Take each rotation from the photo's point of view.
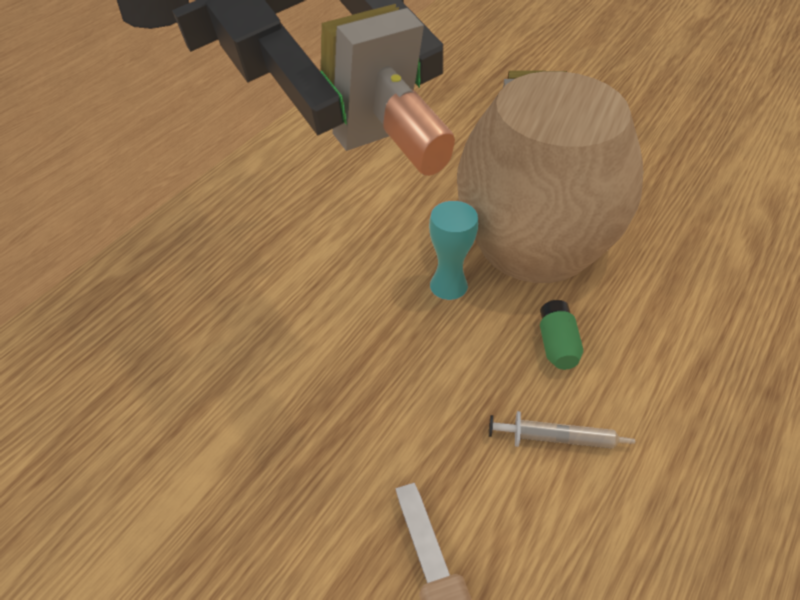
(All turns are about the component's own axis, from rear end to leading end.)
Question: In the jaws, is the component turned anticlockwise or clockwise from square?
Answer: clockwise
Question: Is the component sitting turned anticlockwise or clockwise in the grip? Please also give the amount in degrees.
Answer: 11° clockwise
